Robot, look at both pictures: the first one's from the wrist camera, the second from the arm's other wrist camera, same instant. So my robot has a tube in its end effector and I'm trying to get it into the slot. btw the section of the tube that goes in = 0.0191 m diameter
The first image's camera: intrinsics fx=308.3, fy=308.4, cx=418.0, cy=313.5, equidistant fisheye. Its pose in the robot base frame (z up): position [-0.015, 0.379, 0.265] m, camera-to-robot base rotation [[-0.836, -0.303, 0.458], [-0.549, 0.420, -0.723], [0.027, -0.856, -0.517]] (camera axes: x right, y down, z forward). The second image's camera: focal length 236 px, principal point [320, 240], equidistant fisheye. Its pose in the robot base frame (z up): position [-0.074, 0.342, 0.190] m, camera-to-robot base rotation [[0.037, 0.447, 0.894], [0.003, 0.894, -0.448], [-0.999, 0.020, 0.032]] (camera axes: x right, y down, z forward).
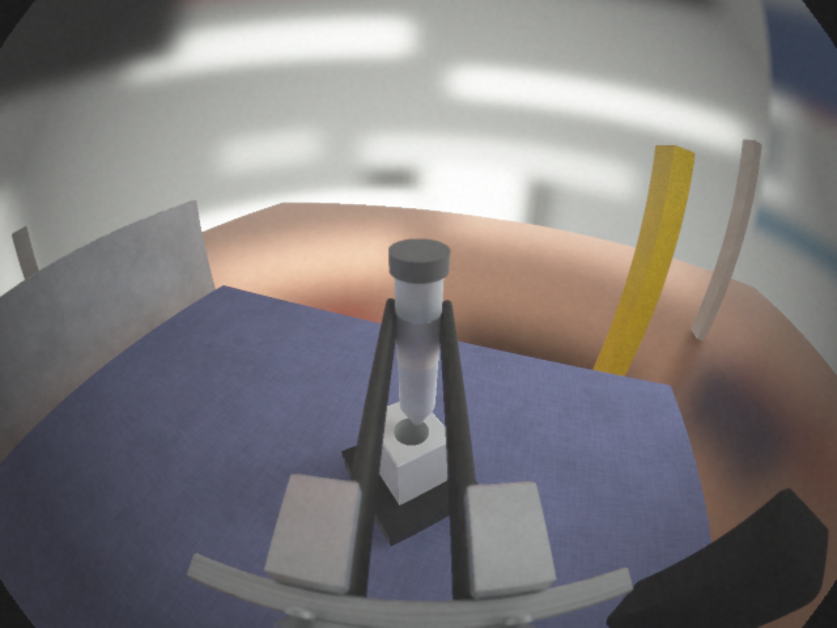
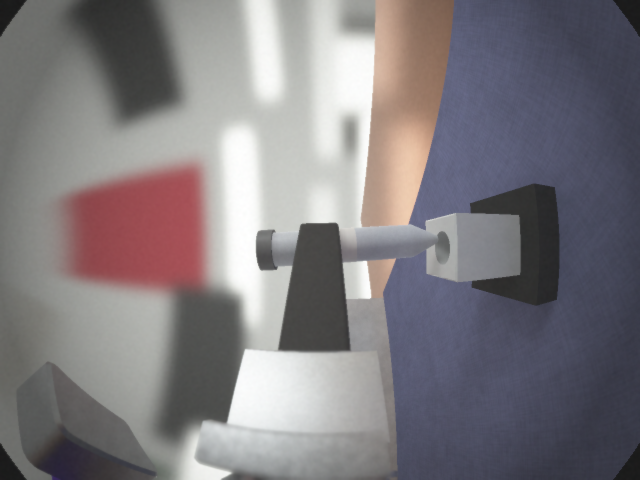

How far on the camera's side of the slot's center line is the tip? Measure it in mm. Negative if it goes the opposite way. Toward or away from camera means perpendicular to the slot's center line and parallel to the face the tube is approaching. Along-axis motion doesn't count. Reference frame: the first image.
-5.2
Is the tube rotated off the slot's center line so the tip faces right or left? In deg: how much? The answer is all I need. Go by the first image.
right, 0.9°
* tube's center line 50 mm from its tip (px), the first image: [417, 359]
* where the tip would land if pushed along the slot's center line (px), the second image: [439, 239]
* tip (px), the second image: [436, 239]
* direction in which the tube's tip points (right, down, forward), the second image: [1.00, -0.06, 0.01]
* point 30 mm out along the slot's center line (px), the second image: [395, 249]
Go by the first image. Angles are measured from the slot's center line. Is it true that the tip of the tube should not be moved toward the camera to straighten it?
No
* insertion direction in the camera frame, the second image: [1.00, -0.02, -0.03]
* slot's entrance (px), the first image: [411, 431]
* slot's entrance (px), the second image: [442, 247]
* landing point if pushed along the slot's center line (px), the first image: [417, 424]
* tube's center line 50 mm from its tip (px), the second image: [356, 244]
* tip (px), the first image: [417, 422]
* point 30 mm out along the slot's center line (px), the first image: [412, 395]
